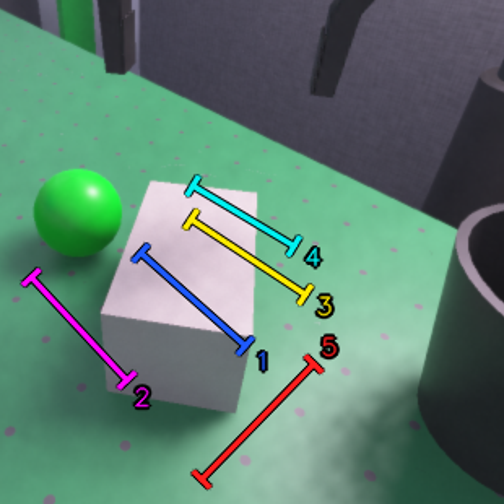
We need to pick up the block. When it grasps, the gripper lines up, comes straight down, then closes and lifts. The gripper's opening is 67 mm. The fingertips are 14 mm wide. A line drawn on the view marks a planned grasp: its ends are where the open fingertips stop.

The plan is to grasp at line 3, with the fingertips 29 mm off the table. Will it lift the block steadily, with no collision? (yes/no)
no
